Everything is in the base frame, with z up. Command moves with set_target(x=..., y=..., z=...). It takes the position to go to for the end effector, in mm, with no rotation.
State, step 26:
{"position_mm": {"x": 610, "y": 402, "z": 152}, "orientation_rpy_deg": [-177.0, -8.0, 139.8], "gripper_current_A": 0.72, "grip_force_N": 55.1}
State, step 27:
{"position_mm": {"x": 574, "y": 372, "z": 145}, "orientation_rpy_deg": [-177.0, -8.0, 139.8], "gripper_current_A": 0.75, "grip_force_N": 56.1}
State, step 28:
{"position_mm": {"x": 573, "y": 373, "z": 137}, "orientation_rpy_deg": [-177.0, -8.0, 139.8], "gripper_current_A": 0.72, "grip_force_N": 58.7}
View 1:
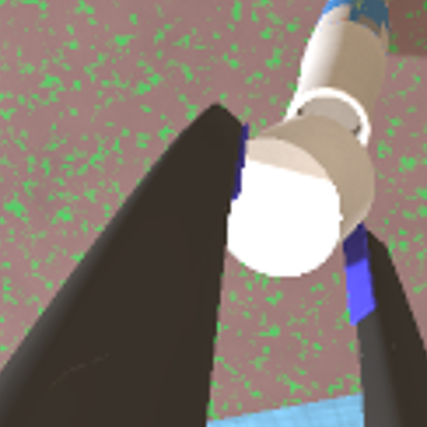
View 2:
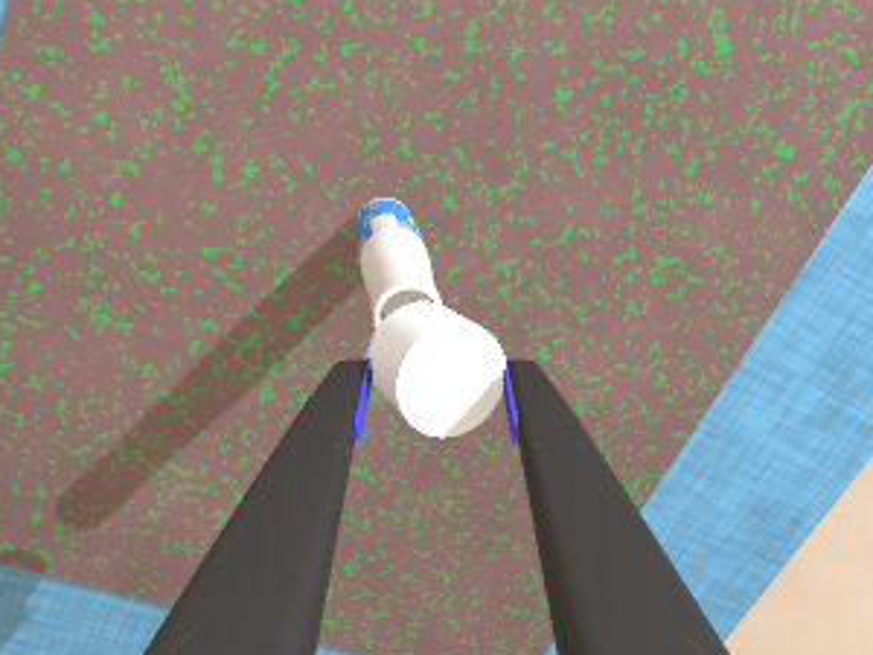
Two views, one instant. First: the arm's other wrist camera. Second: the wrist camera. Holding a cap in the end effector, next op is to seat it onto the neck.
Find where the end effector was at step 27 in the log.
{"x": 574, "y": 372, "z": 145}
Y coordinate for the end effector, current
373
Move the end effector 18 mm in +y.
set_target(x=573, y=391, z=137)
